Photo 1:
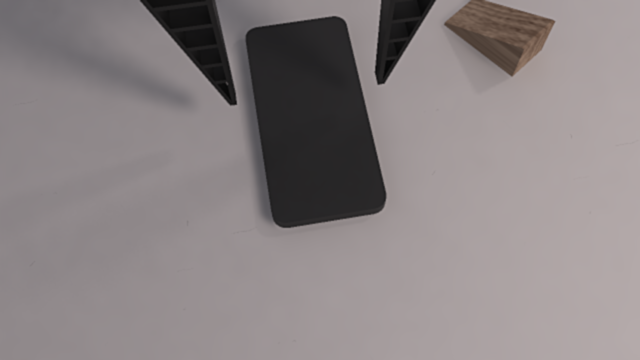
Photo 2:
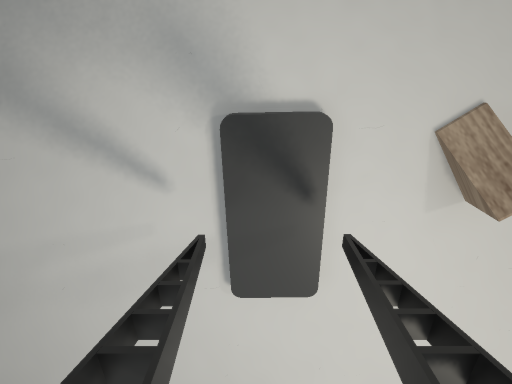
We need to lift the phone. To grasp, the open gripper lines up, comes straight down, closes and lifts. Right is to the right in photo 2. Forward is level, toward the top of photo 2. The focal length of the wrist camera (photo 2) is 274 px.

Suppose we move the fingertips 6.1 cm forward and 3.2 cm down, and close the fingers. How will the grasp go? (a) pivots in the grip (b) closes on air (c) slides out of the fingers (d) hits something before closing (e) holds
e

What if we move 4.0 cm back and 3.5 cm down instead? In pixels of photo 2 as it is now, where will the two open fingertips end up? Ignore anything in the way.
[216, 257] and [324, 256]

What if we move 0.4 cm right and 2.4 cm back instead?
[213, 269] and [344, 269]

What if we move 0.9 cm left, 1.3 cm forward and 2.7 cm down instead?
[197, 205] and [321, 204]

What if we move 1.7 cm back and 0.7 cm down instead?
[209, 255] and [336, 255]
